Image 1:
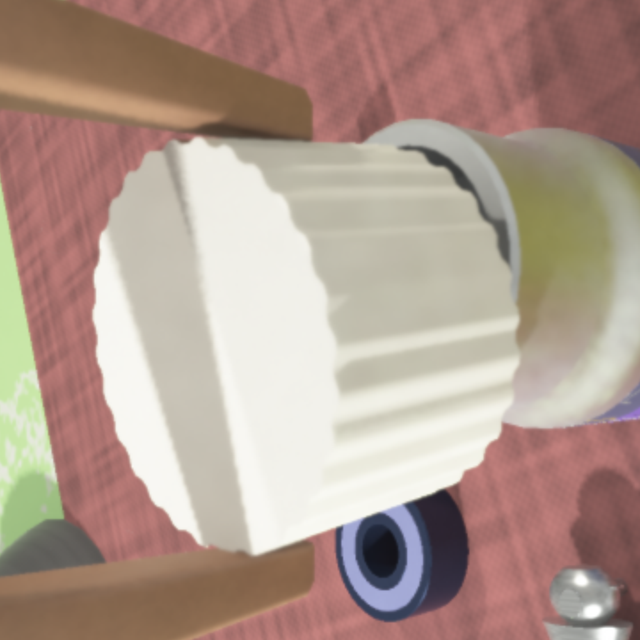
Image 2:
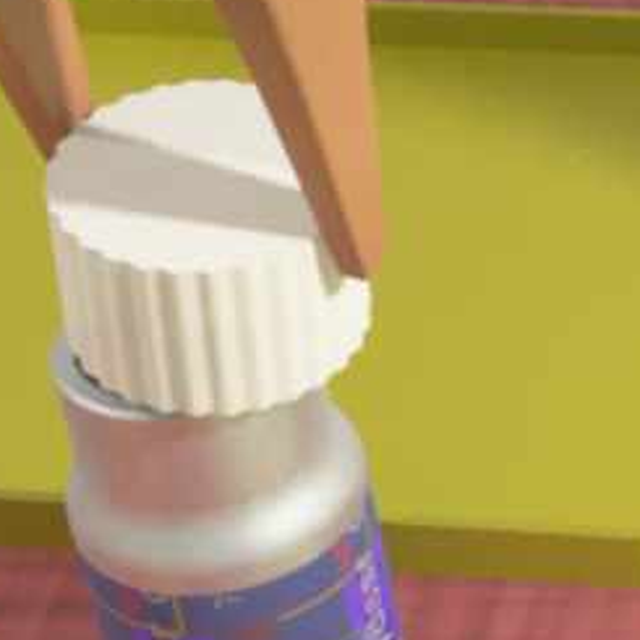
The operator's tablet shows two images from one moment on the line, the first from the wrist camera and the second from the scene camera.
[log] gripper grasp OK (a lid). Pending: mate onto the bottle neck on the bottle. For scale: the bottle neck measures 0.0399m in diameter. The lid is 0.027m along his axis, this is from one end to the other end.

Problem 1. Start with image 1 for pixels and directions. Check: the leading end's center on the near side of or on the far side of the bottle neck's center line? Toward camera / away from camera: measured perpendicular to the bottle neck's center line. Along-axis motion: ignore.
Near side
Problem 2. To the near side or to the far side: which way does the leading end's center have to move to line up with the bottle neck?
Far side
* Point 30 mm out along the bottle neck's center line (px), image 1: [202, 252]
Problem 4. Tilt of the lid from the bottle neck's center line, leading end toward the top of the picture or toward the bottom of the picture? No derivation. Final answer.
Up
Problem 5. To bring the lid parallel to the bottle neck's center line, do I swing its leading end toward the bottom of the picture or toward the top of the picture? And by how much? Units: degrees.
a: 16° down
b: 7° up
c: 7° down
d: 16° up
c
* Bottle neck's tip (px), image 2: [179, 334]
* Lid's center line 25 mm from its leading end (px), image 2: [203, 184]
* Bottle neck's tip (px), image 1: [401, 268]
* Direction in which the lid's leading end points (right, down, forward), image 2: [-0.04, 0.70, 0.72]
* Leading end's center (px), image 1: [384, 323]
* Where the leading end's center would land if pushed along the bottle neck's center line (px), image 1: [410, 323]
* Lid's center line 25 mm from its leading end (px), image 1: [216, 349]
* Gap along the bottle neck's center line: 4.6 mm
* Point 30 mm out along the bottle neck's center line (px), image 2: [139, 170]
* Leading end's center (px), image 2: [219, 316]
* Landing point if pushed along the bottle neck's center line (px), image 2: [225, 341]
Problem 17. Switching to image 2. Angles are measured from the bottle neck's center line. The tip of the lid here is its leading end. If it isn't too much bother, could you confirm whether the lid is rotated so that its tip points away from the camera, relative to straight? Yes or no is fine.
Yes
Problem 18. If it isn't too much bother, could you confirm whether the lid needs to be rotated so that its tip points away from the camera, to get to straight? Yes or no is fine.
No
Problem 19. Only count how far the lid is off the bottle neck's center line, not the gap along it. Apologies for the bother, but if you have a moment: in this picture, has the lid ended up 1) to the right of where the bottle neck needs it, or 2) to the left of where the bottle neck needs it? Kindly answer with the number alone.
1
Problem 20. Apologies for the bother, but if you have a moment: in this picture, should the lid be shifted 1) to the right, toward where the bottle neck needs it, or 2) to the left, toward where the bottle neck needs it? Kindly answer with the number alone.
2
